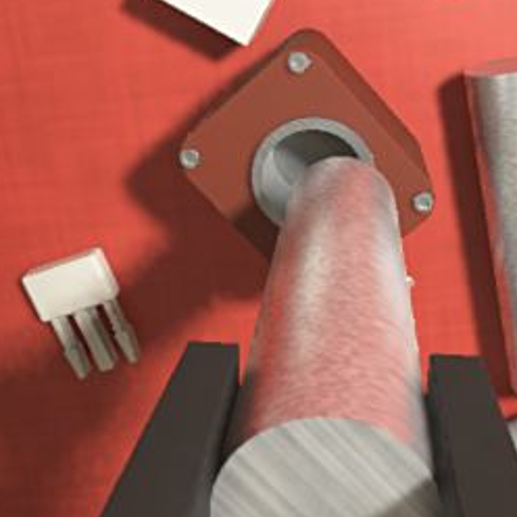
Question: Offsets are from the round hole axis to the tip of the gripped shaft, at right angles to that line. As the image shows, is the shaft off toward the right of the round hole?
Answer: Yes

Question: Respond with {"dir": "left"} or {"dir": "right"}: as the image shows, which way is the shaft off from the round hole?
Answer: {"dir": "right"}

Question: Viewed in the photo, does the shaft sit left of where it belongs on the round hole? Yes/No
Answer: No

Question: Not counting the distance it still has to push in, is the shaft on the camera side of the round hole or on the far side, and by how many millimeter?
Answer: On the far side, 2.9 mm.

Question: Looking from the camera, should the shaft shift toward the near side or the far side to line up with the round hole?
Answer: Near side

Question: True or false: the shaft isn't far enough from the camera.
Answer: False
